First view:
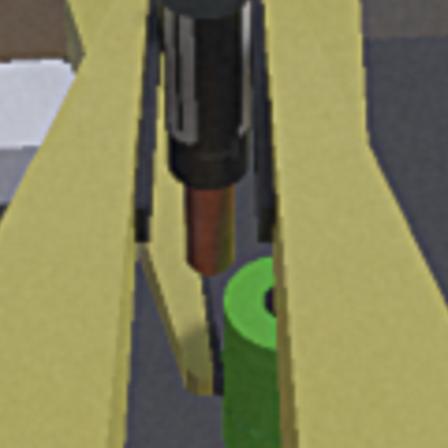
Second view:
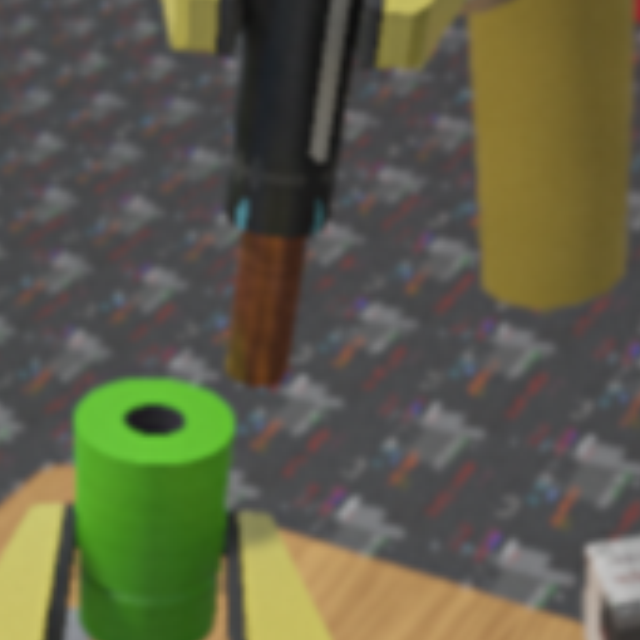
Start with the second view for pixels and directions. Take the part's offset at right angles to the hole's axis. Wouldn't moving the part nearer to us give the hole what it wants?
No

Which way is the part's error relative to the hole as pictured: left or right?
Right

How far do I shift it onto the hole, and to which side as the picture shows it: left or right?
9 mm to the left
